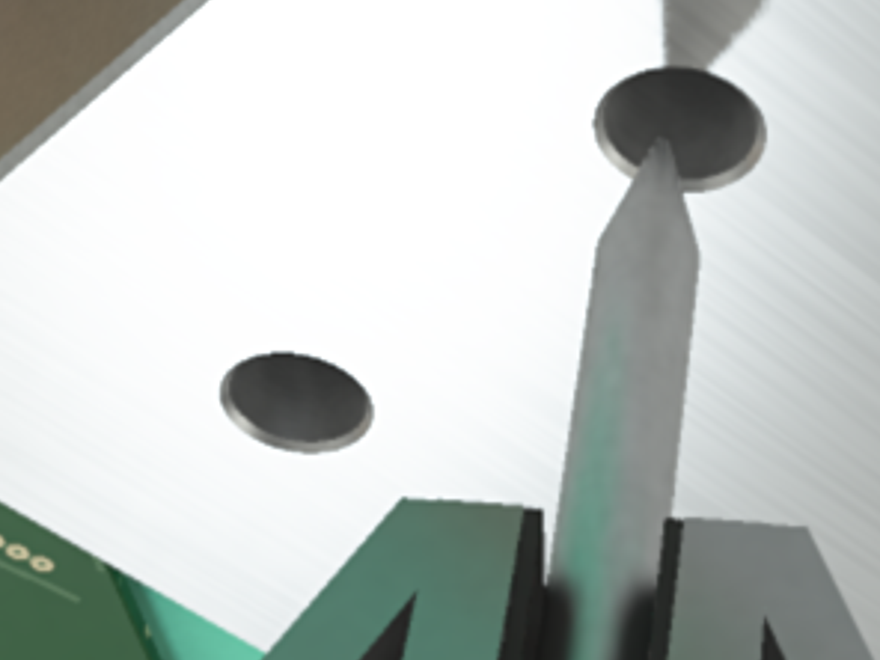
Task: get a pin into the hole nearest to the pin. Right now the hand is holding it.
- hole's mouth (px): (679, 131)
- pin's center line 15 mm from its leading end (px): (625, 426)
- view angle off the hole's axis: 44 deg
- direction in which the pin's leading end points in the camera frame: [0.06, -0.74, 0.67]
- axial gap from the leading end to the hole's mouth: 1.4 mm
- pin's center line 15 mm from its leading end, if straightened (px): (625, 426)
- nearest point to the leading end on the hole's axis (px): (676, 155)
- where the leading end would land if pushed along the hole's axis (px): (665, 119)
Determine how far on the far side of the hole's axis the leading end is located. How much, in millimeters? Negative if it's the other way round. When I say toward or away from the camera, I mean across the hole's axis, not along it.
-0.5
